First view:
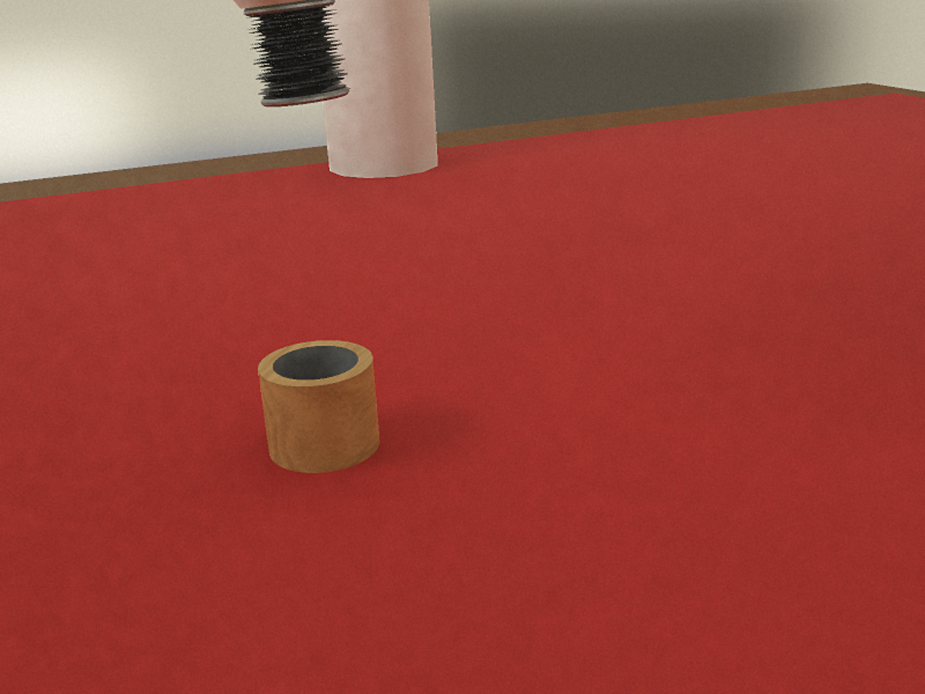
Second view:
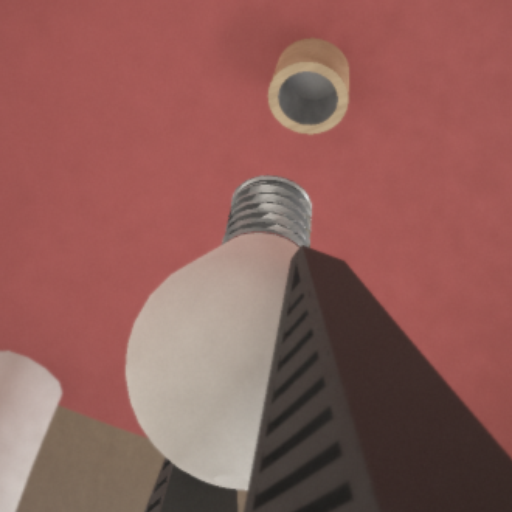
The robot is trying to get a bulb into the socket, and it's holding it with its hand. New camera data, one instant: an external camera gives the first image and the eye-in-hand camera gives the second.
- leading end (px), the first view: [305, 99]
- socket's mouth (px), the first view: [315, 362]
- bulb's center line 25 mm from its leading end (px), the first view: [289, 6]
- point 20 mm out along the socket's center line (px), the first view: [309, 301]
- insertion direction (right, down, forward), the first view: [0.04, 0.92, 0.39]
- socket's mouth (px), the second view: [307, 99]
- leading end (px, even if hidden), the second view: [272, 204]
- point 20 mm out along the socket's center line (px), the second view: [303, 120]
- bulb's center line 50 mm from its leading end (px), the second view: [253, 335]
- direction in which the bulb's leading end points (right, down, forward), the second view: [0.06, -0.61, 0.79]
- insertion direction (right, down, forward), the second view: [0.09, -0.54, 0.84]
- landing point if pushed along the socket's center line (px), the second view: [297, 93]
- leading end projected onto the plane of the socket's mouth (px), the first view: [332, 360]
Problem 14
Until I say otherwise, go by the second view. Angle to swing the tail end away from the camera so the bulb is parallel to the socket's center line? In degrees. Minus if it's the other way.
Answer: -4
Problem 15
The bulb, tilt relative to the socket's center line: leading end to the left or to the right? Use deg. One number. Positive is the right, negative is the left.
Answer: -3
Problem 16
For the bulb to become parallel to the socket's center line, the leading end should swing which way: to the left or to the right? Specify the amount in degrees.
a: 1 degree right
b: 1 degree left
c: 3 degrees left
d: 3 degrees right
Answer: d
